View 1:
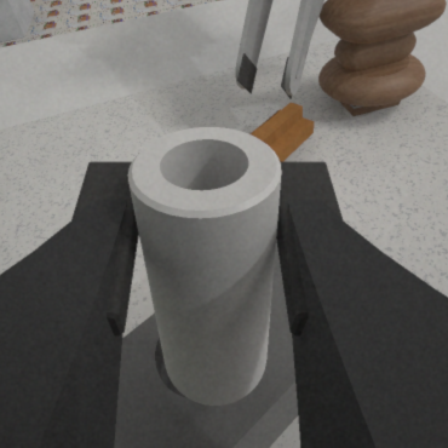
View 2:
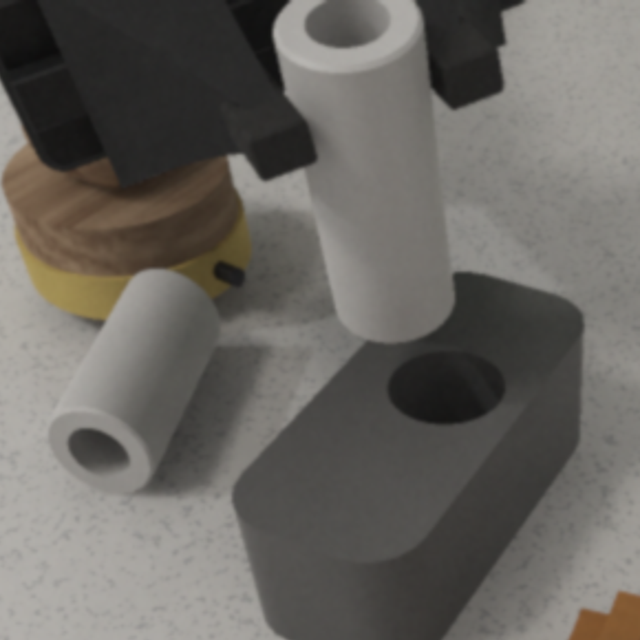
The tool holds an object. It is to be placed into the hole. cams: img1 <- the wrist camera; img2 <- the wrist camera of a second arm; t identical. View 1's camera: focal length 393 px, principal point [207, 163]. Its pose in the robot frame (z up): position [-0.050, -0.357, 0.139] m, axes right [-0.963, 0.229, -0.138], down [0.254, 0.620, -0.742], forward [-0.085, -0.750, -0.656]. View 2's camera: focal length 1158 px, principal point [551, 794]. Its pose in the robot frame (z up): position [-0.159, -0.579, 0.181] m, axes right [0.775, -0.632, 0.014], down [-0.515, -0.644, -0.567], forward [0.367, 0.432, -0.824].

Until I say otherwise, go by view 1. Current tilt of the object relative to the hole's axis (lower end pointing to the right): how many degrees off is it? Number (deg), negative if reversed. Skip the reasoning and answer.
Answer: -7.2
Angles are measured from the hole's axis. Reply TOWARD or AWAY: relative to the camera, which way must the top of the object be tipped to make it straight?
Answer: TOWARD
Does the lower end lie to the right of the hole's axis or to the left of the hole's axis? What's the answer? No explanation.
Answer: Right
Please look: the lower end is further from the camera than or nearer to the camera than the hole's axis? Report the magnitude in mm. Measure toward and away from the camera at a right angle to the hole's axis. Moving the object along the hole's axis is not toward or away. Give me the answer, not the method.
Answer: Nearer, 10 mm
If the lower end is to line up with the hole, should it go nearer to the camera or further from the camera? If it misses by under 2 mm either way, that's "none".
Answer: Further
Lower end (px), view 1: [215, 350]
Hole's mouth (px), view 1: [198, 349]
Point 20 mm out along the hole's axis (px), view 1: [186, 313]
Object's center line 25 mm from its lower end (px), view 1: [211, 280]
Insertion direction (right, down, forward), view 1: [0.14, 0.74, 0.66]
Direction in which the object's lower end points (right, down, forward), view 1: [0.04, 0.82, 0.57]
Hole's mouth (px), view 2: [446, 386]
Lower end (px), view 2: [395, 299]
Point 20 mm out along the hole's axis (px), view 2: [440, 298]
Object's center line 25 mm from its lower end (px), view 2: [375, 184]
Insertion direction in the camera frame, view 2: [-0.01, 0.57, 0.82]
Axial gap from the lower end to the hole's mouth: 17 mm
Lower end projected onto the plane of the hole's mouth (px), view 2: [403, 373]
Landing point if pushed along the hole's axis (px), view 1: [223, 378]
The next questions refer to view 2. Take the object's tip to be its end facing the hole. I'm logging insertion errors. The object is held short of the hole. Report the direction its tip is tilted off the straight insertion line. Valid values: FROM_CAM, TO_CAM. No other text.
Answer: FROM_CAM
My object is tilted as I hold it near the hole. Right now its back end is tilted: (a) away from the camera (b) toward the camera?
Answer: b
